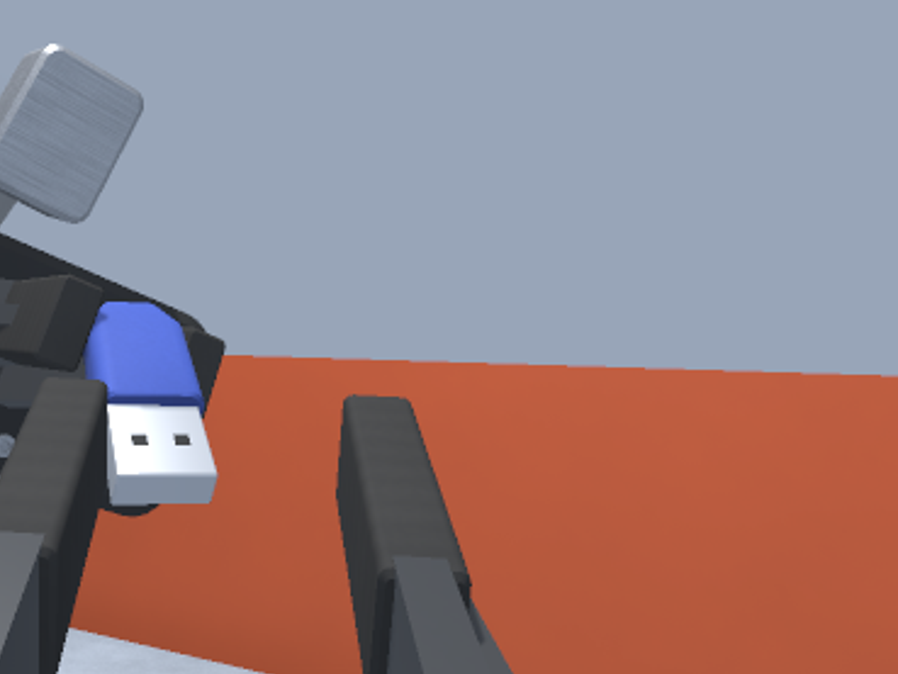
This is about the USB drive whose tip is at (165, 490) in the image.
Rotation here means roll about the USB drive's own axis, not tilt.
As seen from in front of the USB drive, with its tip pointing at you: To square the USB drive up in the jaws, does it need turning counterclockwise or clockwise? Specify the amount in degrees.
clockwise, 21 deg

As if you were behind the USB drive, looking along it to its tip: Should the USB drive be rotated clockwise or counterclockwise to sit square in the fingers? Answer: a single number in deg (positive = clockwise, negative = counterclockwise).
-21

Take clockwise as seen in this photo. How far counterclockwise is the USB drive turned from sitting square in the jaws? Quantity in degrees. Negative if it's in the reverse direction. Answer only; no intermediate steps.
21
